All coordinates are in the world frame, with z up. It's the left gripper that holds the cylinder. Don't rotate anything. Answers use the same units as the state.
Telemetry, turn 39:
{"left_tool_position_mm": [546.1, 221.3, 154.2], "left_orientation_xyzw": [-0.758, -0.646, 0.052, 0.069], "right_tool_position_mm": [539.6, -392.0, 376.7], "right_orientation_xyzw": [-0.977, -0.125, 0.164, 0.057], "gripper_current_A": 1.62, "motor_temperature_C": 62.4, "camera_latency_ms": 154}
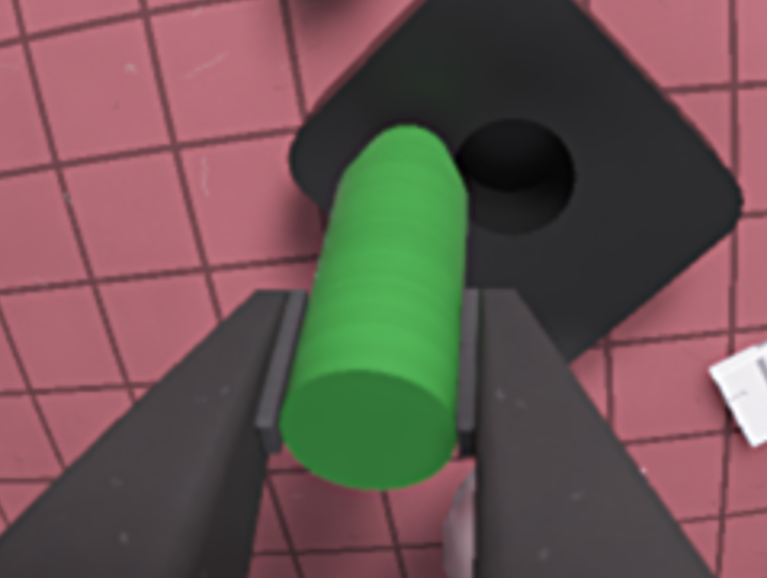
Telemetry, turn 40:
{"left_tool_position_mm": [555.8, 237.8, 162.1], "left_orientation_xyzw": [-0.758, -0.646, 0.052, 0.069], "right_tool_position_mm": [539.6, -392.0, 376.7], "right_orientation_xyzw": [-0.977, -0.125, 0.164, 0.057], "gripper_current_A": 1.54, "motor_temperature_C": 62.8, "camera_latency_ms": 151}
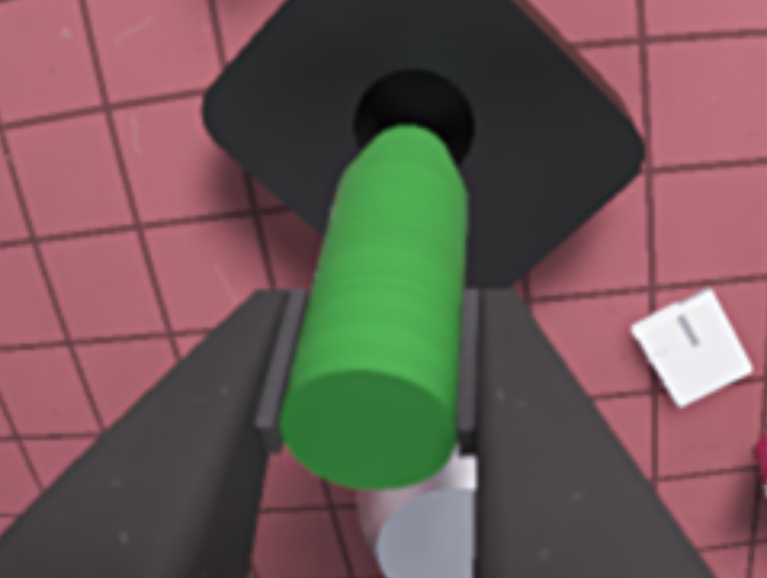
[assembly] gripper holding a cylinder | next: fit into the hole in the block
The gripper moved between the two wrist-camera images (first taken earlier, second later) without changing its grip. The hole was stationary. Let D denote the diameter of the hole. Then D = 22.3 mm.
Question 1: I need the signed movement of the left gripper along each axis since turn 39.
[9.7, 16.5, 7.9]
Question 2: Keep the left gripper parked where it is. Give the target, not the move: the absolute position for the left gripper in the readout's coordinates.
[555.8, 237.8, 162.1]
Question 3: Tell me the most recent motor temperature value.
62.8 C
